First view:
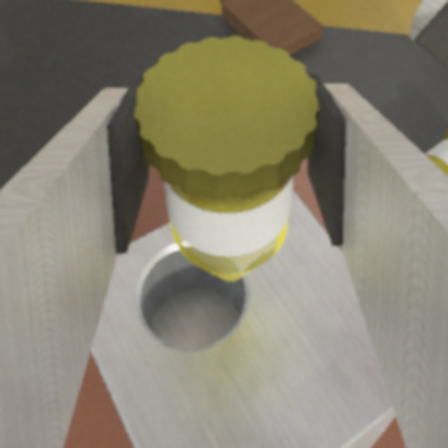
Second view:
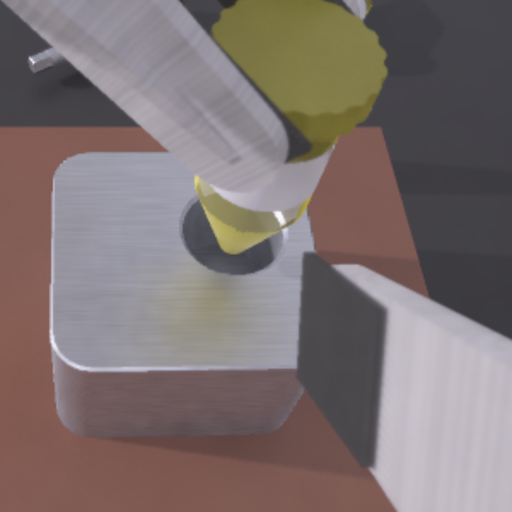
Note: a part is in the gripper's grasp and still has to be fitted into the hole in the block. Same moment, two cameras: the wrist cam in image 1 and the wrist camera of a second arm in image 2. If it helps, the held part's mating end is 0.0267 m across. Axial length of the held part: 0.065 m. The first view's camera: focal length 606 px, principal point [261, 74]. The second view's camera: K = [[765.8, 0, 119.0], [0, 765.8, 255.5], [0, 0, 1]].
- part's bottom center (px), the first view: [230, 268]
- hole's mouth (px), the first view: [193, 292]
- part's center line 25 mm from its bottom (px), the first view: [229, 216]
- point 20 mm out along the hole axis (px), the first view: [190, 256]
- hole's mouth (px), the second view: [233, 229]
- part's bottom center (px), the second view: [232, 243]
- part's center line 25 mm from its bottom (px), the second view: [253, 182]
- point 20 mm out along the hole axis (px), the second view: [246, 184]
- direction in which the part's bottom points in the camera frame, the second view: [-0.07, 0.54, 0.84]
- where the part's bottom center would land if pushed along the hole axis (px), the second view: [227, 259]
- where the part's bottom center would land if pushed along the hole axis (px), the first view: [230, 282]
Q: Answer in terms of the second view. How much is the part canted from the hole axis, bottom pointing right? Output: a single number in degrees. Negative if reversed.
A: -1
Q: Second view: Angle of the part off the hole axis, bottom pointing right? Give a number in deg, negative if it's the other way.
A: -1
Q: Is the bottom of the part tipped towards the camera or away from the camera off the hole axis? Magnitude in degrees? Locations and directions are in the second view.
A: 1 deg towards
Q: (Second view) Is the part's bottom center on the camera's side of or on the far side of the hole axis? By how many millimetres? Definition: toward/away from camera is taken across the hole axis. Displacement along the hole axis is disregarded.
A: 10 mm to the camera's side
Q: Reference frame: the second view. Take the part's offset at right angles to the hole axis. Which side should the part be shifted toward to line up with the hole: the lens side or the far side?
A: the far side
